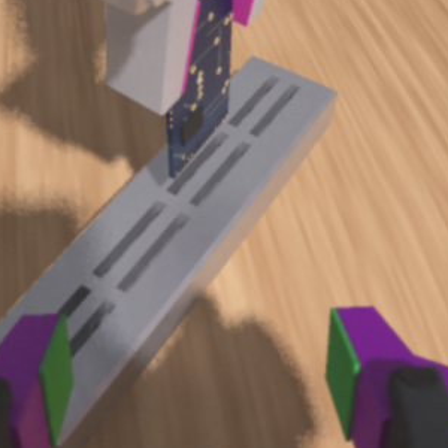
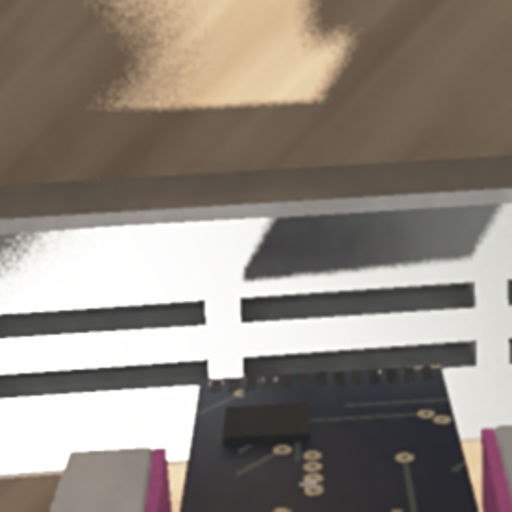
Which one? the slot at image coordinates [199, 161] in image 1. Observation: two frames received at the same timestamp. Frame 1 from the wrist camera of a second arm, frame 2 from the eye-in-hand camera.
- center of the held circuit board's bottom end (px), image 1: (199, 145)
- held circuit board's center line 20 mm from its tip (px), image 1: (200, 91)
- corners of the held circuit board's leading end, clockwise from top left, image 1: (223, 113), (228, 116), (174, 180), (169, 177)
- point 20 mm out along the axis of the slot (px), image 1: (201, 110)
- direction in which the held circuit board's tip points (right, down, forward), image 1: [0.03, 0.55, 0.83]
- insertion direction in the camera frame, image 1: [0.00, 0.59, 0.81]
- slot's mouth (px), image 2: (358, 302)
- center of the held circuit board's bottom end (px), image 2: (320, 377)
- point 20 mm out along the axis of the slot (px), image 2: (377, 370)
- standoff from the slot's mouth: 13.4 mm
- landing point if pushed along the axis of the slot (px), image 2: (312, 331)
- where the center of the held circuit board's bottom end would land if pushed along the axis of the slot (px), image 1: (198, 178)
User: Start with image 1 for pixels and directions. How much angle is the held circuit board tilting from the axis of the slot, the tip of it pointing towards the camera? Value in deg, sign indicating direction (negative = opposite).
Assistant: -3
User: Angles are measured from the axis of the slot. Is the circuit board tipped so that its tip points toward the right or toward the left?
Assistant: Its tip points toward the right.
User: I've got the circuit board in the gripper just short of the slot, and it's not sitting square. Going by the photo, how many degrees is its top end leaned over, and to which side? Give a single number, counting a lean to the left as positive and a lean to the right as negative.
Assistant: 2°
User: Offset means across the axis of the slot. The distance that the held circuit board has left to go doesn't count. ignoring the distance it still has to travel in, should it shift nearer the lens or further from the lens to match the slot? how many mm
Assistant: further from the lens, 6.8 mm
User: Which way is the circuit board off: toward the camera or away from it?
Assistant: Toward the camera, 6.8 mm.
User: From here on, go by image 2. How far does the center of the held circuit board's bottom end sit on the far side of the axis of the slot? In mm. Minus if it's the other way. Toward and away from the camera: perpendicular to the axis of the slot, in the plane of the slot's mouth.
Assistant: 2.3
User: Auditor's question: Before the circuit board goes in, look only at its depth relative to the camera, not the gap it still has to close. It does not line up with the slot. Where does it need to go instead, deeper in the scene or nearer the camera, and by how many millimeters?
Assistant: Nearer the camera, 2.3 mm
